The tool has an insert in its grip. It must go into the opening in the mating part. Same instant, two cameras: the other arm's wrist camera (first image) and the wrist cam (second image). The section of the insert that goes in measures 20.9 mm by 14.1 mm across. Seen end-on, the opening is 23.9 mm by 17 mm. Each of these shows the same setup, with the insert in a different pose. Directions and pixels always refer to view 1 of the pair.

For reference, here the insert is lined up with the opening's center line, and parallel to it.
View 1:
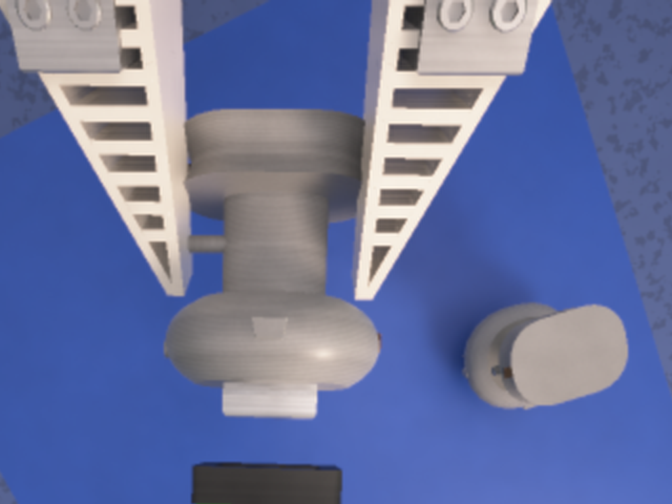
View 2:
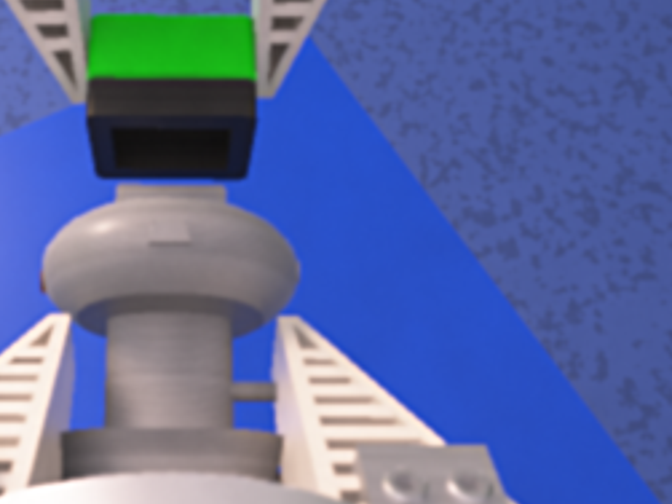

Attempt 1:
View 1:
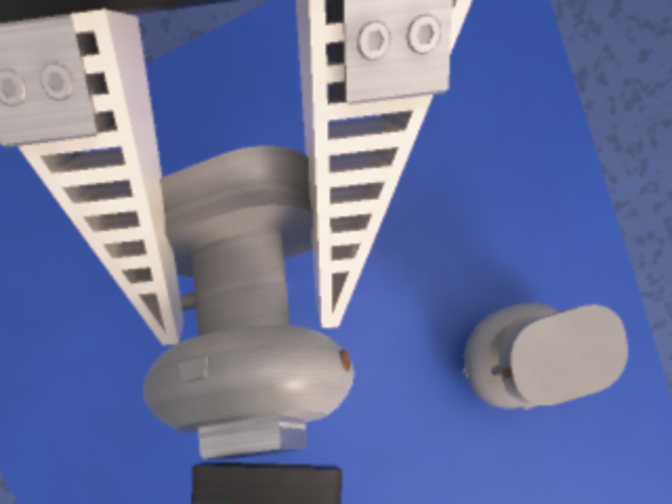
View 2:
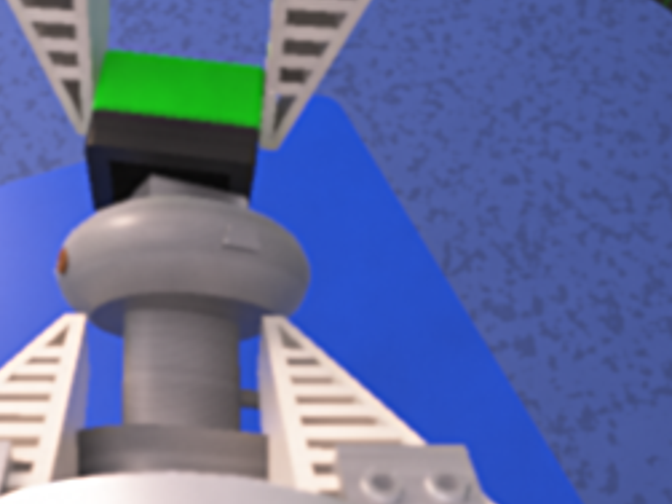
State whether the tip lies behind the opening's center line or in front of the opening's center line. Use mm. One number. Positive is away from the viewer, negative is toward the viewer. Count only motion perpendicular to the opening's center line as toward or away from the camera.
-1.1

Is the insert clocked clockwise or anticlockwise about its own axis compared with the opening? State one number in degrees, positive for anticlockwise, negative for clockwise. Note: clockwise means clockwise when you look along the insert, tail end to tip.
-25

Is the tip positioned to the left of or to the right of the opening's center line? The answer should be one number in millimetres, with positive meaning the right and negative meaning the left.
-3.4

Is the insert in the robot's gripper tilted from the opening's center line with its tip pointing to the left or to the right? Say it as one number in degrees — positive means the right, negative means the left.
7
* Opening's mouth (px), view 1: (268, 465)

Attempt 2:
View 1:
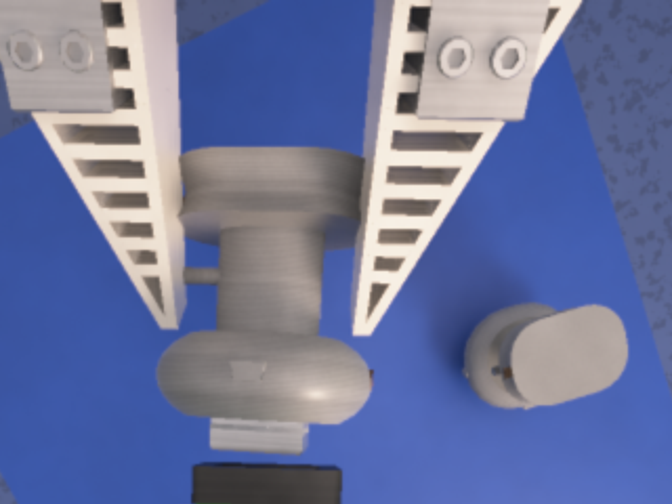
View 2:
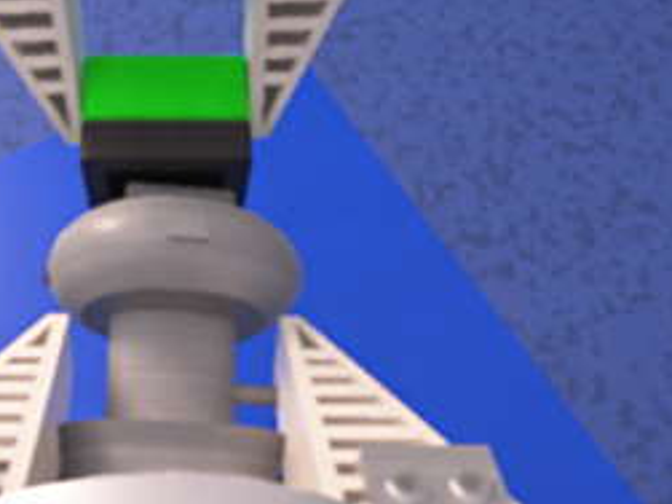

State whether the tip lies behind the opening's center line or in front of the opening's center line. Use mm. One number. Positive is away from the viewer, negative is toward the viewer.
-0.7

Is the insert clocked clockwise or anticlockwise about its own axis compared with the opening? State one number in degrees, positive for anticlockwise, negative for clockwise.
-6

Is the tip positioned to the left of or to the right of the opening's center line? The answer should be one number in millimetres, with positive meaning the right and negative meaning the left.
-2.2

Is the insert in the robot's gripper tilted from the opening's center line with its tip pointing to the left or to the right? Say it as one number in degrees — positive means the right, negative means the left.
-2
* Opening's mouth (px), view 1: (268, 465)

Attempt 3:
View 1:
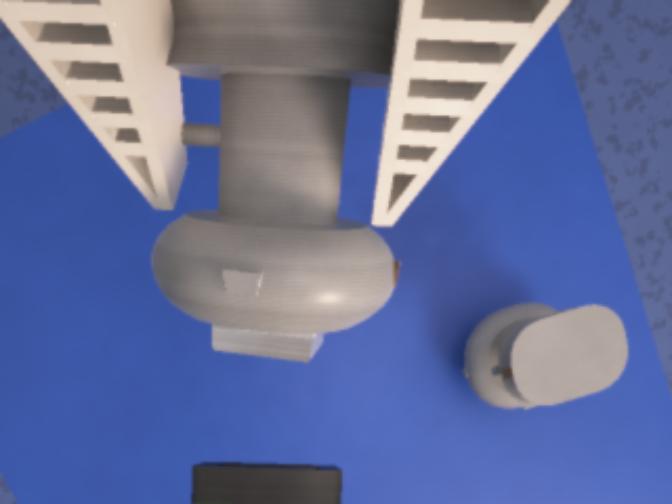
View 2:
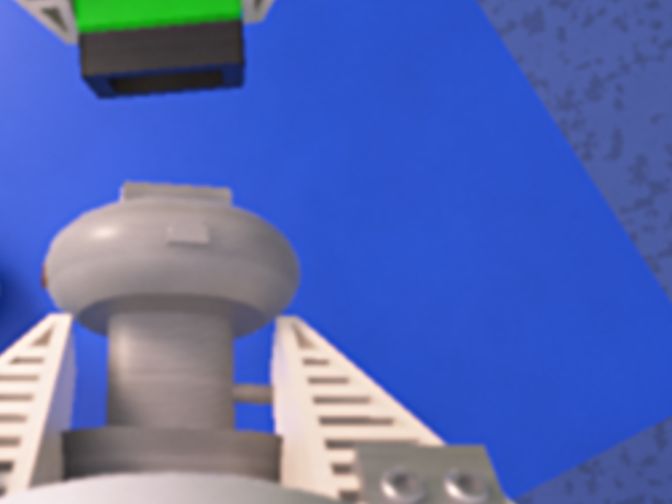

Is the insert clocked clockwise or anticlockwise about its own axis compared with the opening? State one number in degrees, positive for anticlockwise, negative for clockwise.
-12

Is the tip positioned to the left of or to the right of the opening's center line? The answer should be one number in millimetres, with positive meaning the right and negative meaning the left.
-0.7

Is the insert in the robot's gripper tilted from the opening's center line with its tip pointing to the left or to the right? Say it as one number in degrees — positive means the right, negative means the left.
-2
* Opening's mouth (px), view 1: (268, 465)

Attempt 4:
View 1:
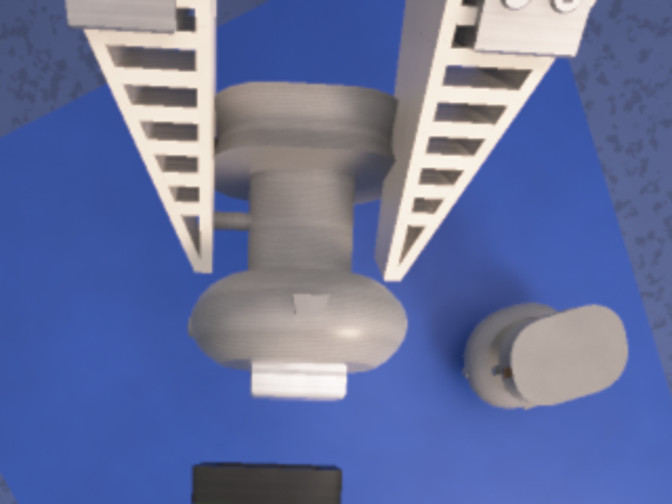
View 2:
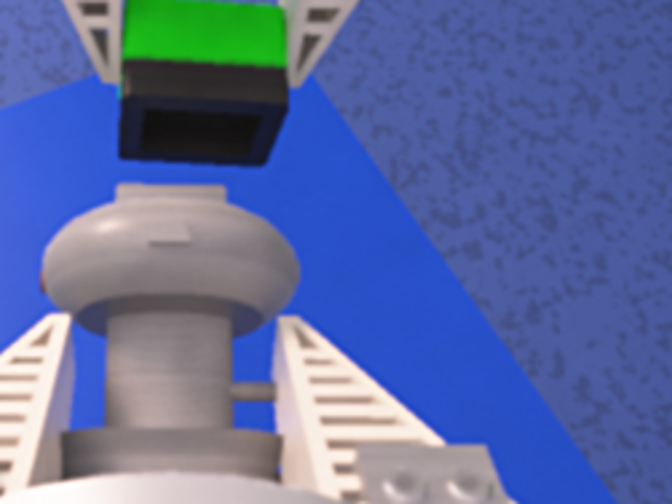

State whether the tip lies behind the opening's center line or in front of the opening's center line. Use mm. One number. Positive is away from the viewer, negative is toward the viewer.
-0.7

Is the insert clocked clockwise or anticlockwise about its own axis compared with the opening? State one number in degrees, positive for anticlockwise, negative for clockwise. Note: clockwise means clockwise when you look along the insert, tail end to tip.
5

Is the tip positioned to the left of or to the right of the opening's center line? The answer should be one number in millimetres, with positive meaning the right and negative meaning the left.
5.7

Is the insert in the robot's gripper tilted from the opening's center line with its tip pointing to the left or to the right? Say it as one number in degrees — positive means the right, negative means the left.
0
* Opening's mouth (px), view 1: (268, 465)

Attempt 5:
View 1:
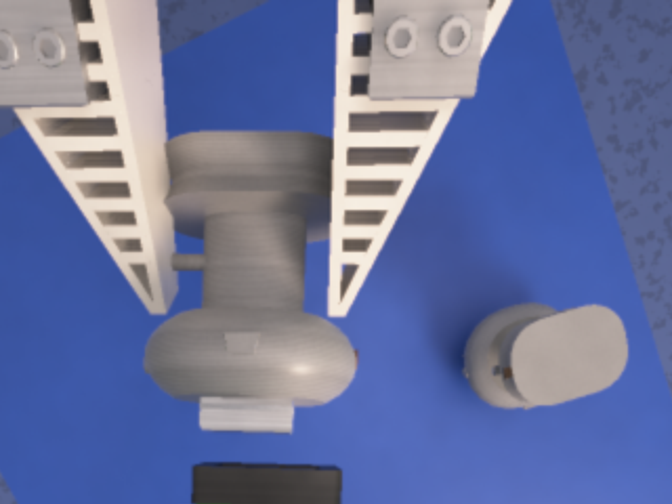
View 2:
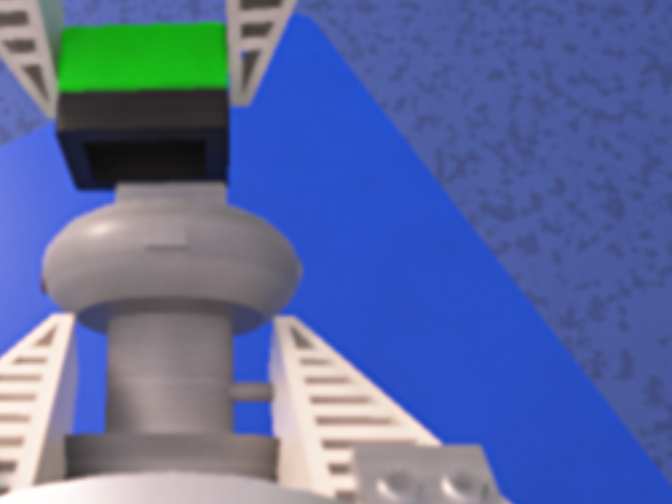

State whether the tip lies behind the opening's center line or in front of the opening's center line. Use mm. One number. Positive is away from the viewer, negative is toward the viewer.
0.8

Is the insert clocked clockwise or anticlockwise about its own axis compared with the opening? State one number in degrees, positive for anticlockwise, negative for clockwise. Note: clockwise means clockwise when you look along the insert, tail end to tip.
-2

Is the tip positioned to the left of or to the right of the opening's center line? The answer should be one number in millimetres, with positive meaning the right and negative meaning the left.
-5.0

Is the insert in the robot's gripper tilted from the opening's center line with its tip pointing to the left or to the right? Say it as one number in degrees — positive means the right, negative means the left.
0
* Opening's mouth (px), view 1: (268, 465)
